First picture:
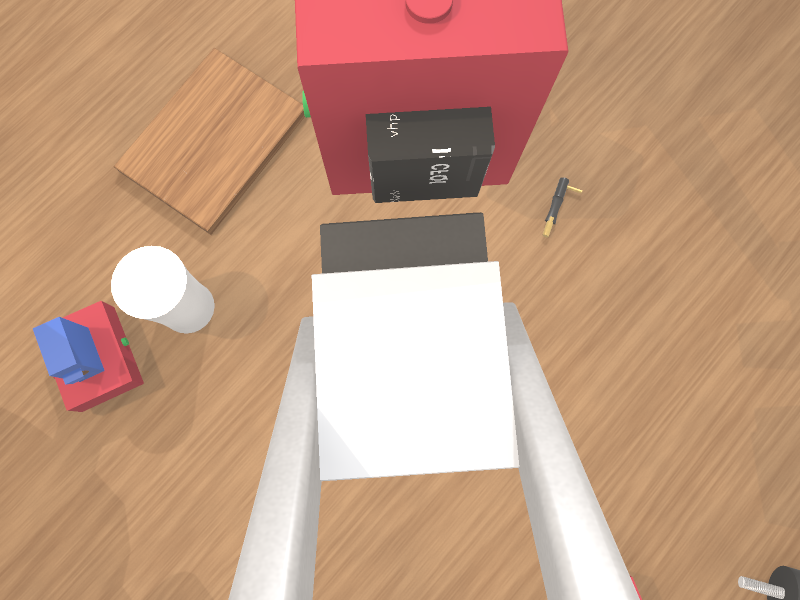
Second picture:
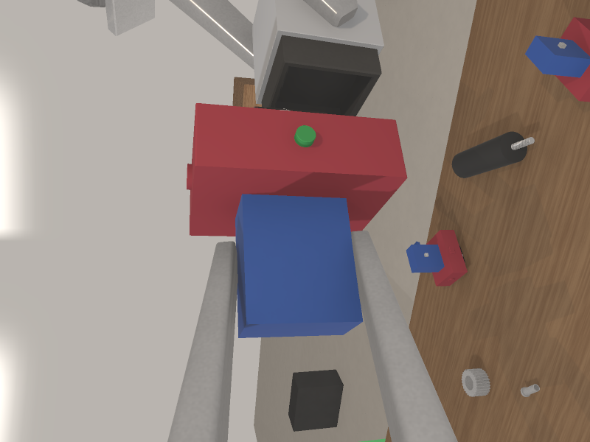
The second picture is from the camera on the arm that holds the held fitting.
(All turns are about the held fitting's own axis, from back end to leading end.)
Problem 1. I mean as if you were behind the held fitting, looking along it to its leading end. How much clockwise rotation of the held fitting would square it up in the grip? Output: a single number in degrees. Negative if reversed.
-15

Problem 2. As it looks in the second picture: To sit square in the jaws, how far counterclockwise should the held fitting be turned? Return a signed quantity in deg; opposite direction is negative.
15

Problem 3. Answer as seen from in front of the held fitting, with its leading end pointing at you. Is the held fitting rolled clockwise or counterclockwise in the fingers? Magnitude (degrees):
15 degrees counterclockwise

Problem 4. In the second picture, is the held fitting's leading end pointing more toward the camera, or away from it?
Away
